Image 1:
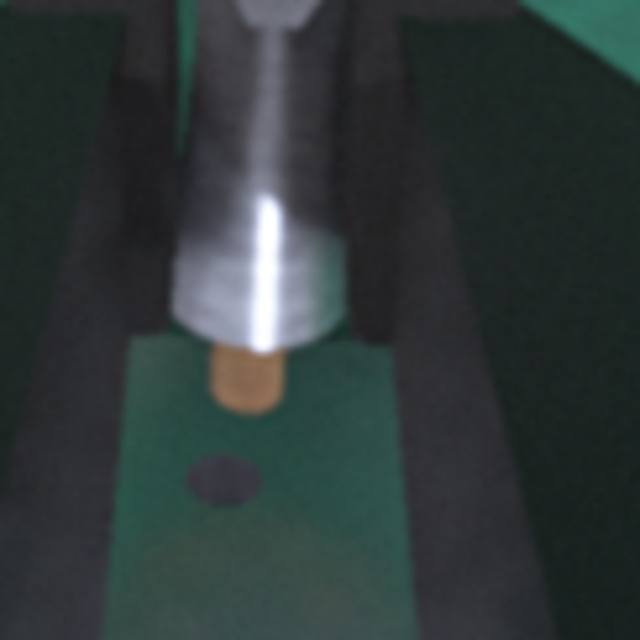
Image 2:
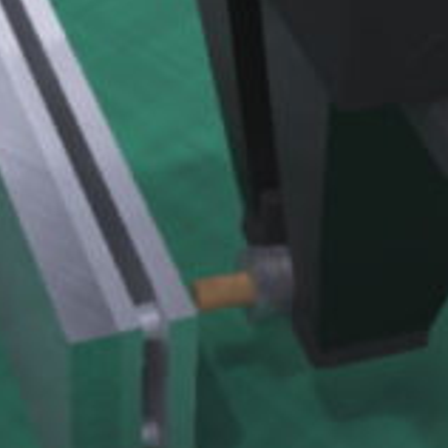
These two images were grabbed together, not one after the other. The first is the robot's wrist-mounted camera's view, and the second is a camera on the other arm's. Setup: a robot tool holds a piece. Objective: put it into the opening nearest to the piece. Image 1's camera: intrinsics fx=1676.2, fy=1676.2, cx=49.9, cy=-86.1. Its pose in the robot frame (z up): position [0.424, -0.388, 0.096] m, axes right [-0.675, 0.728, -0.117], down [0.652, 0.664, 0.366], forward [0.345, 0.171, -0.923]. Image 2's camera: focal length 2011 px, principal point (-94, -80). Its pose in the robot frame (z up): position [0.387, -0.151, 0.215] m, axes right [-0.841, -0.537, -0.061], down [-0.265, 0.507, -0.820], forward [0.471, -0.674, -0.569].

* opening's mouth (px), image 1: (224, 479)
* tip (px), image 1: (246, 390)
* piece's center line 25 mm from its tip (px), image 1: (269, 43)
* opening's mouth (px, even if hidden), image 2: (147, 296)
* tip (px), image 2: (196, 296)
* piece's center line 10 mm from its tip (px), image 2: (264, 285)
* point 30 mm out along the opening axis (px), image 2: (345, 254)
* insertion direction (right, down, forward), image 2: [-0.97, 0.17, -0.15]
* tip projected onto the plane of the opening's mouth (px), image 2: (151, 306)
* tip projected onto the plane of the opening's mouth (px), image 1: (246, 475)
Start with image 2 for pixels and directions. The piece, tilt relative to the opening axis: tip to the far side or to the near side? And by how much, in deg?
far side, 2.0 degrees
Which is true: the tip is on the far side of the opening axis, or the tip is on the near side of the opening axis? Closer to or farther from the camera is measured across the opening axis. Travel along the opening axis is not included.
near side
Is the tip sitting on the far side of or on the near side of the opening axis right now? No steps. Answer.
near side
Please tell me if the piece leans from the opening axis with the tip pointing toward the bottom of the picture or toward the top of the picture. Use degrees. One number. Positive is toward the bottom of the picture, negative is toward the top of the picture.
-2.4
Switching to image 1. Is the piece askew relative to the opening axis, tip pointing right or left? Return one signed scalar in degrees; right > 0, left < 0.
-3.1
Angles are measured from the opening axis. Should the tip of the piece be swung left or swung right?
It should be swung right.
